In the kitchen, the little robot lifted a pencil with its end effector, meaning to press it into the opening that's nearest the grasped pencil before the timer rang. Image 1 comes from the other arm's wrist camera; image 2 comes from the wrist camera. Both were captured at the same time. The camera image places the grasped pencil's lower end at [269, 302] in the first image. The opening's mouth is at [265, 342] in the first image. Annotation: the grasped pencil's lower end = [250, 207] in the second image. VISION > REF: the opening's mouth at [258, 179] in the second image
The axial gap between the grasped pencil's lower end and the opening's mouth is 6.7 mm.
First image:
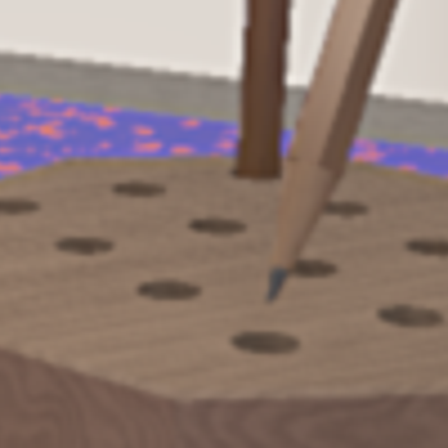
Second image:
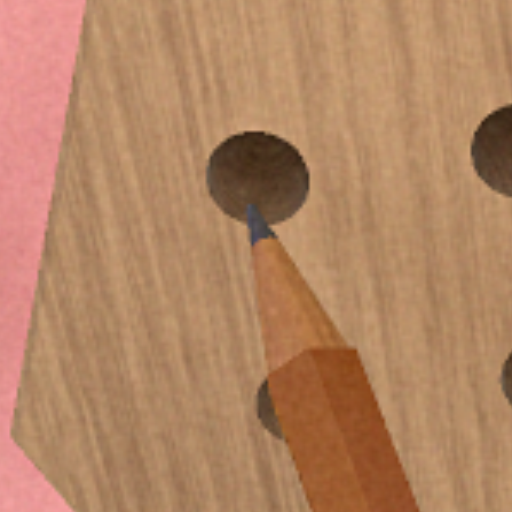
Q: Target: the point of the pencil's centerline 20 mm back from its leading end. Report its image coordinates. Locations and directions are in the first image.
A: [308, 184]
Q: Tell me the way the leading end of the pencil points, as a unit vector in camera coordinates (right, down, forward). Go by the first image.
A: [-0.32, 0.94, -0.09]
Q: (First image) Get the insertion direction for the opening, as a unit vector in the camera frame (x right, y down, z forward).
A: [-0.02, 0.91, 0.41]
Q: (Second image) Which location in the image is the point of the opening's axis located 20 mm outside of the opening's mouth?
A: [239, 261]
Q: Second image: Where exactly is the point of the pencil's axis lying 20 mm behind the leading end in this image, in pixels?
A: [307, 359]
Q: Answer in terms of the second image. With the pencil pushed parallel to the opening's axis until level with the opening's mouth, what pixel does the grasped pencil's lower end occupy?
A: [256, 181]
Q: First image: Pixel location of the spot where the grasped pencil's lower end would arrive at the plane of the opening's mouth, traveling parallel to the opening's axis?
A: [266, 342]
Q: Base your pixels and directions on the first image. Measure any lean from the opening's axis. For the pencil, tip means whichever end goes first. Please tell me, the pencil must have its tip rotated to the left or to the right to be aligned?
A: To the right.
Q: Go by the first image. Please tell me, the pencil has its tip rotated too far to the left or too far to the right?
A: Too far to the left.
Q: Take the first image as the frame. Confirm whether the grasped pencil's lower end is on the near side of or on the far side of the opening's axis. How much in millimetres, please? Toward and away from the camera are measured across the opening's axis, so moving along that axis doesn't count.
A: 0.0 mm
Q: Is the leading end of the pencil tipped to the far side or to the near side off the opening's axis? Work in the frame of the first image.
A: Near side
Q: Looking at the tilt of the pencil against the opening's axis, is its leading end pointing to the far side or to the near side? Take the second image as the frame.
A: Near side
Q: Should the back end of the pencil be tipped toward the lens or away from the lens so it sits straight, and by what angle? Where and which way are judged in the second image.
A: Toward the lens, 23.1°
